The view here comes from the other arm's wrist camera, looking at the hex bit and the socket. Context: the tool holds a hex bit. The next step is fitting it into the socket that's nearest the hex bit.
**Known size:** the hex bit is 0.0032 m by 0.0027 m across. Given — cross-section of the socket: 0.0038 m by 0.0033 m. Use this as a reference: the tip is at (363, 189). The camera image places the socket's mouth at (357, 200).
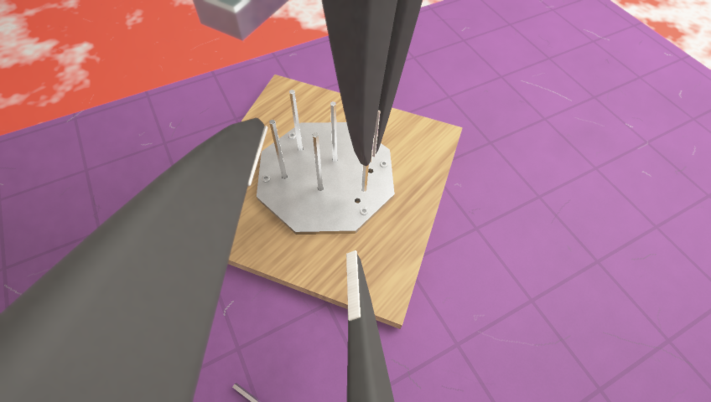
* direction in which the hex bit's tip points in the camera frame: [-0.02, 0.52, 0.85]
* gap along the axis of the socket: 13.0 mm
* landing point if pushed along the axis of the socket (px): (362, 202)
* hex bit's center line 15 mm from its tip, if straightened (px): (365, 173)
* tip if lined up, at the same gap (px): (358, 188)
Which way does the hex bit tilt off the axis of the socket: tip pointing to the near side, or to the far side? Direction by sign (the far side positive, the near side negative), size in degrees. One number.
0
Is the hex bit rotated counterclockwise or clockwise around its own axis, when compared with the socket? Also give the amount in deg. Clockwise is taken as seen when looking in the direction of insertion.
Can't tell exactly from this view: probably between 16 degrees clockwise and 33 degrees counterclockwise. A closer look or another angle would help.
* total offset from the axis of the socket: 3.2 mm
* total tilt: 0 degrees
